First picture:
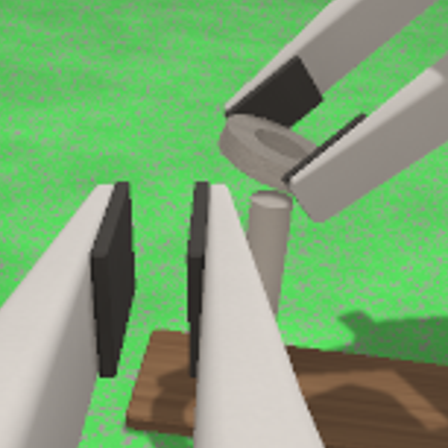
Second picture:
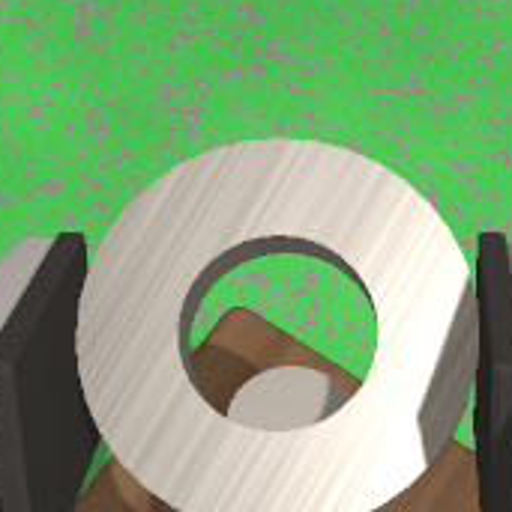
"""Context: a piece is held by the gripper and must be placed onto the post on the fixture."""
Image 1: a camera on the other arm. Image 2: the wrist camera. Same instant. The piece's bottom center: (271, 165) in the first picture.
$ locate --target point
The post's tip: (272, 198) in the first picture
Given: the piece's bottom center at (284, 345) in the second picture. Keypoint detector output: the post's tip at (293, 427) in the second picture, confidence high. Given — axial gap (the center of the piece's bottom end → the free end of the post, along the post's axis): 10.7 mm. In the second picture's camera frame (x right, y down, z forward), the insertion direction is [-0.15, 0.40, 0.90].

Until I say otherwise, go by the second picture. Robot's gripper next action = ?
Swing the piece's tail end 6 degrees right and 17 degrees farther from the camera, pivoting on its bottom. Shift the piece 2.1 mm right and 2.4 mm closer to the camera. Then push it straight on.
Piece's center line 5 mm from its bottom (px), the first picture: (279, 148)
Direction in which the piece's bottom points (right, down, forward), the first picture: [-0.39, 0.81, 0.44]
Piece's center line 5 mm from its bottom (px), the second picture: (279, 335)
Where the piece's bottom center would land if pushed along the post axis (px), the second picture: (275, 397)
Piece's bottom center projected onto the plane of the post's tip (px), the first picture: (266, 202)
